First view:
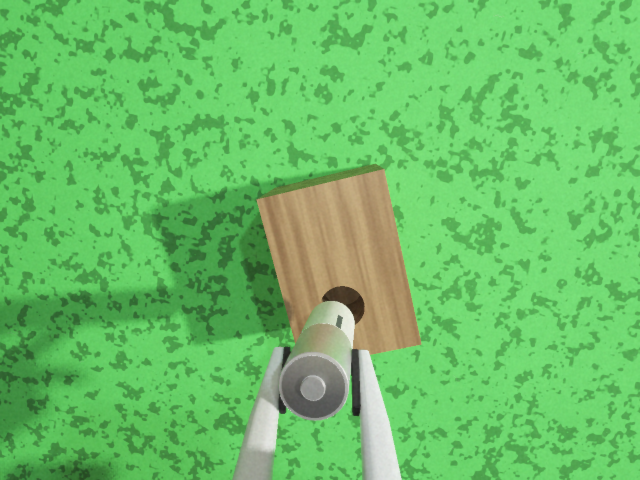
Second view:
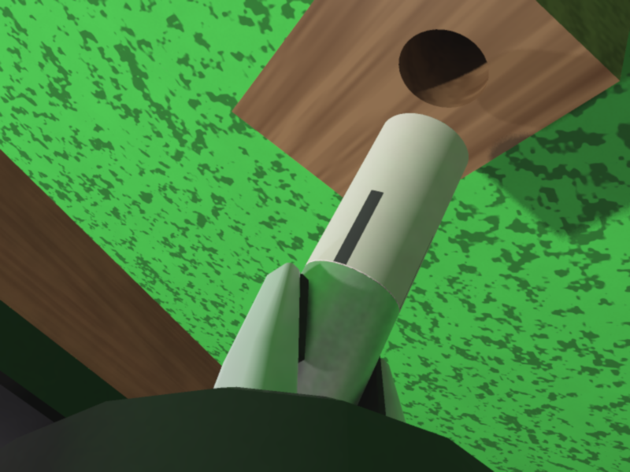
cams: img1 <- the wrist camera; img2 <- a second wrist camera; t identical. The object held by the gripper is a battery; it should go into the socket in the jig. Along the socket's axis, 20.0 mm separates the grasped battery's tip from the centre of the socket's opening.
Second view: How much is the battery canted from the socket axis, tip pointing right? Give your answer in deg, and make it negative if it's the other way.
2
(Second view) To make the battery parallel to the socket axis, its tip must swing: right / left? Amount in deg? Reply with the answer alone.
left, 2°
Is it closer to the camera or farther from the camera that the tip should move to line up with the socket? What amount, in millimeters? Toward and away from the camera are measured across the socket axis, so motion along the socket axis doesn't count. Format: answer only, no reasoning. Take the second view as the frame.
closer, 2.9 mm
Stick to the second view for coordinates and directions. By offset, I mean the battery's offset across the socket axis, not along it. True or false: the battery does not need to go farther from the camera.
True
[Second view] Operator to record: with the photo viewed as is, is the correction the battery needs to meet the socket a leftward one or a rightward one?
Leftward
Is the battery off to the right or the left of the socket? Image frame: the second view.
It's off to the right.
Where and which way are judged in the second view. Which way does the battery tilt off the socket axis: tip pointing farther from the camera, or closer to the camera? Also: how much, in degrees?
closer, 8°
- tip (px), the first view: [331, 323]
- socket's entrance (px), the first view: [342, 307]
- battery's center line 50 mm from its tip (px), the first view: [319, 366]
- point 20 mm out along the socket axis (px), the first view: [342, 325]
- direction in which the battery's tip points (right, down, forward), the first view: [0.10, -0.07, 0.99]
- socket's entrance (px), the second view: [442, 70]
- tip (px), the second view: [424, 145]
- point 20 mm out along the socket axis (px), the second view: [414, 130]
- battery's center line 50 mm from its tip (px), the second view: [313, 365]
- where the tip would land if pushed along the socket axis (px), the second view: [451, 86]
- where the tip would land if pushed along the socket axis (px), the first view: [332, 306]
